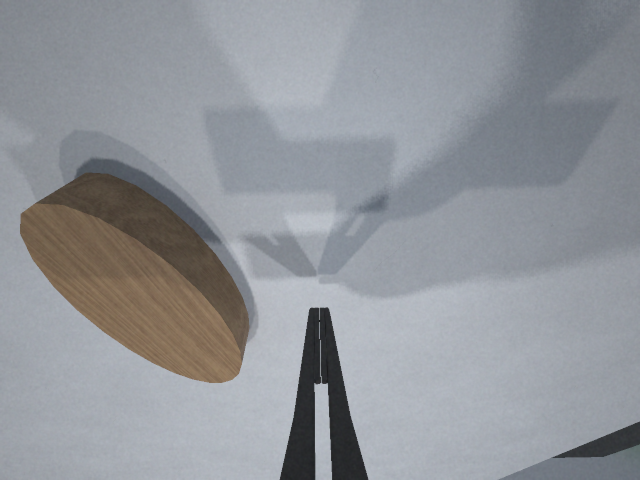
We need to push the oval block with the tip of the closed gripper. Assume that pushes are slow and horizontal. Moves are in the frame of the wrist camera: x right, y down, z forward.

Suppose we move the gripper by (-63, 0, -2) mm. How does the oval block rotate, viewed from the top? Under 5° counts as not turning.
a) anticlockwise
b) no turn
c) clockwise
b
